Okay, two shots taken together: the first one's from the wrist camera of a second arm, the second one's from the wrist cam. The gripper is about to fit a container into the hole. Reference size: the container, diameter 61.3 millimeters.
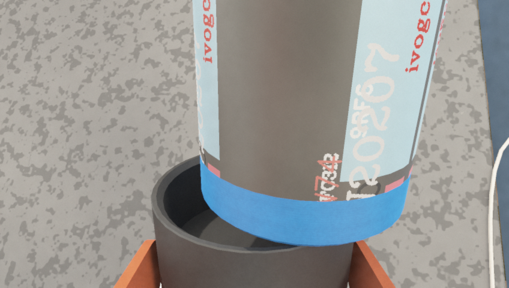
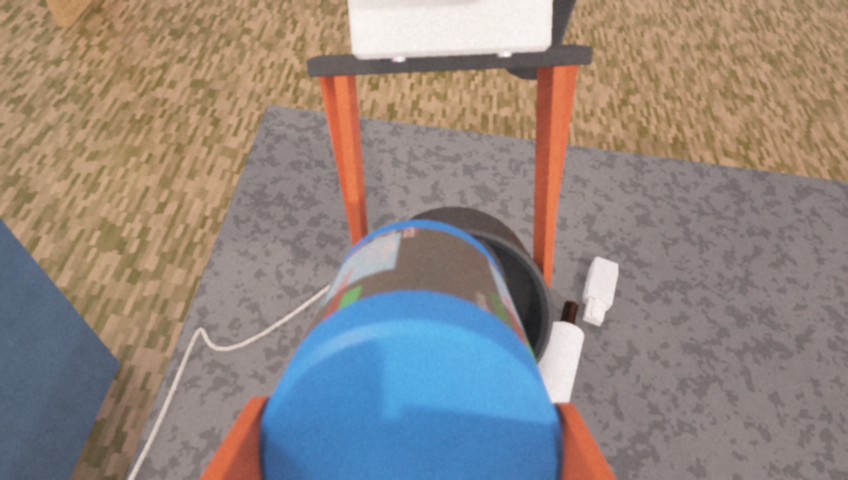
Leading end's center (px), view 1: [299, 187]
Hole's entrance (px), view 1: [255, 184]
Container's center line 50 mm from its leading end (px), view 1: [311, 20]
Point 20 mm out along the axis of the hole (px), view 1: [255, 130]
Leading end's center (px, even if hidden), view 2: [418, 302]
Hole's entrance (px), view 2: [457, 321]
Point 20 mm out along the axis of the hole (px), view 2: [461, 345]
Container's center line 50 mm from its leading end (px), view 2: [415, 369]
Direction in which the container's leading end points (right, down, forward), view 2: [0.01, -0.24, 0.97]
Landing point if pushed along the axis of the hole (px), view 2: [418, 298]
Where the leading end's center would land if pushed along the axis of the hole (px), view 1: [298, 199]
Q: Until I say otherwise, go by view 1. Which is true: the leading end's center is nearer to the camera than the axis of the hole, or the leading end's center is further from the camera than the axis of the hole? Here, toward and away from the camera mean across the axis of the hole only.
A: Nearer
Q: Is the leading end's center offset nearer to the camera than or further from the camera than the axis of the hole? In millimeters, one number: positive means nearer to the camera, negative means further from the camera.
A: 8.6
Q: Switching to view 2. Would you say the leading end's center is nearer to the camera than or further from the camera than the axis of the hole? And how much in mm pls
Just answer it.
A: Nearer, 10.1 mm
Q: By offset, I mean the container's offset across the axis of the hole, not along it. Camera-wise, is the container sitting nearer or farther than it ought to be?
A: nearer
